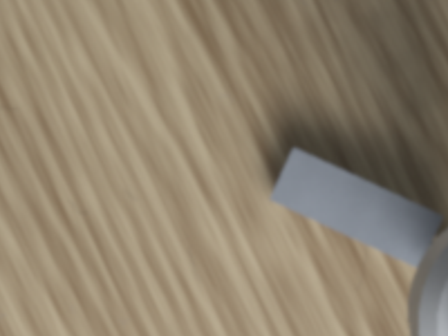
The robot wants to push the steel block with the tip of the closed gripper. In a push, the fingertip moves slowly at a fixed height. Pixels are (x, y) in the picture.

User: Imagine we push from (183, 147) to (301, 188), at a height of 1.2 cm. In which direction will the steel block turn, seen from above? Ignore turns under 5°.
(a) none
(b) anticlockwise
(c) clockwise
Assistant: a
